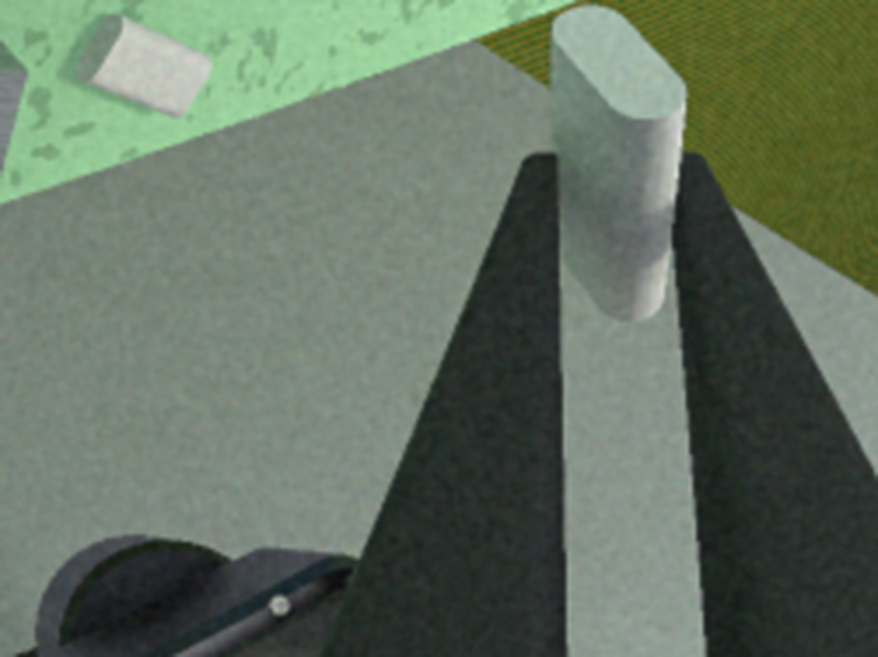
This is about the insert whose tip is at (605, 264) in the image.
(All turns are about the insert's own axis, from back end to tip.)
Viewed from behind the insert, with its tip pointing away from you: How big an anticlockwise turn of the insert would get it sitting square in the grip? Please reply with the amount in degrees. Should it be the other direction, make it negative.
-28.8
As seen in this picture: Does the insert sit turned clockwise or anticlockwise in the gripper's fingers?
anticlockwise
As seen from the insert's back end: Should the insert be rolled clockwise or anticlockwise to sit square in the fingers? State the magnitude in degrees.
clockwise, 28.8°
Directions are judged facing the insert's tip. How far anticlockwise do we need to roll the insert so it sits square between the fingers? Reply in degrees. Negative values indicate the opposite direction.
28.8
